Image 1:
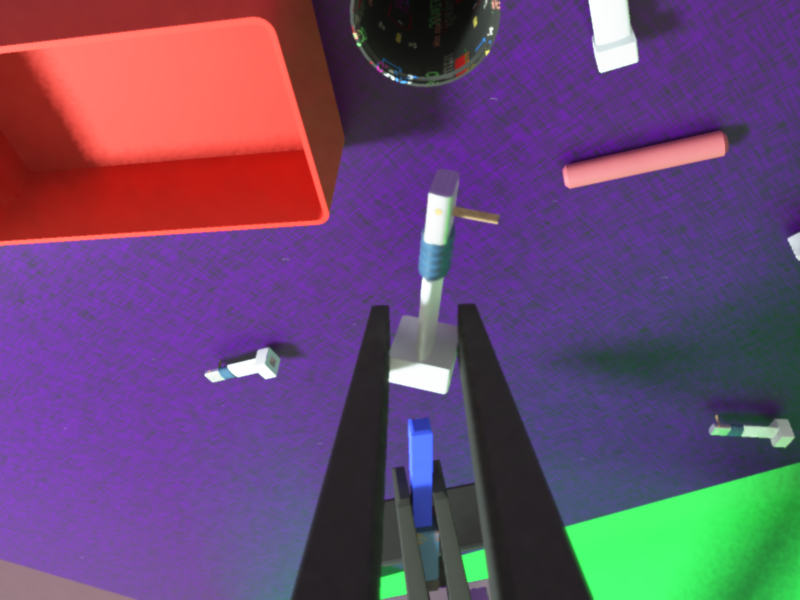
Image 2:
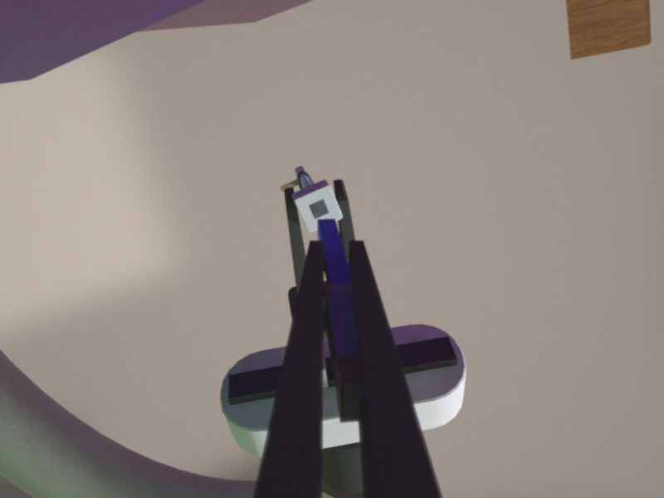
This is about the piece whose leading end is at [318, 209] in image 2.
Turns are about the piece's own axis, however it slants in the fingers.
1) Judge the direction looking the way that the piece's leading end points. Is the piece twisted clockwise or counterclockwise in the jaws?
Clockwise
